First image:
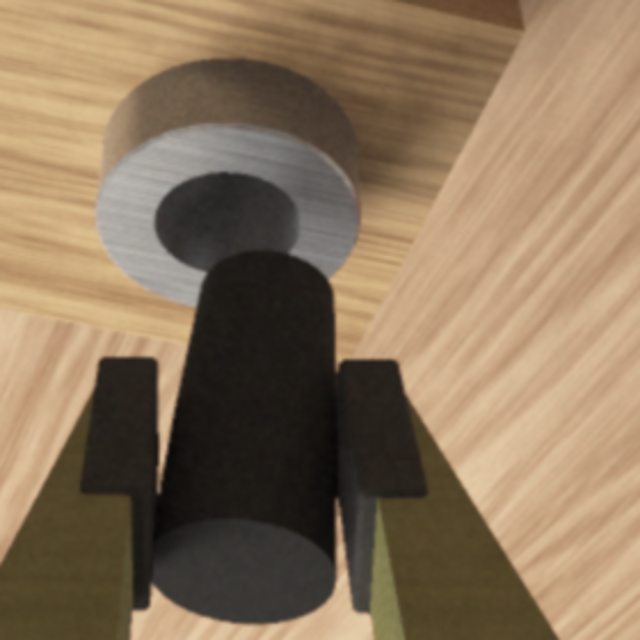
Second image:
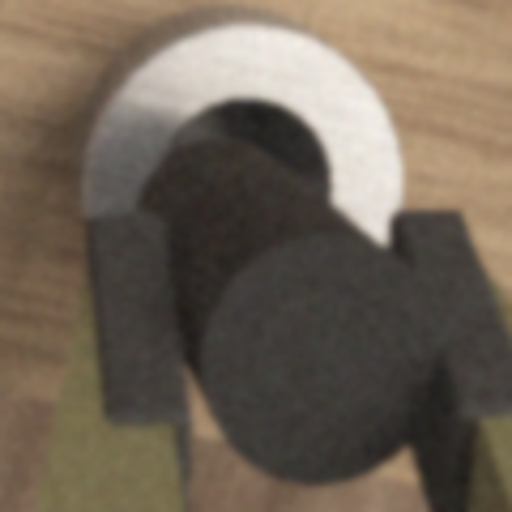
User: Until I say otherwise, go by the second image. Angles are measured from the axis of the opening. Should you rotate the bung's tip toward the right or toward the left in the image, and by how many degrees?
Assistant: Toward the right, 3.9°
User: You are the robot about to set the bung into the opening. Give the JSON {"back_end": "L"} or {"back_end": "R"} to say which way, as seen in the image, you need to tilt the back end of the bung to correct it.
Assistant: {"back_end": "L"}
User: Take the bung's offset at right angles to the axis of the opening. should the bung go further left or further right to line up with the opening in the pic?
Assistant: further right
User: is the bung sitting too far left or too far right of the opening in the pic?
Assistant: too far left
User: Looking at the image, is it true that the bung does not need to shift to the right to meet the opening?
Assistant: No
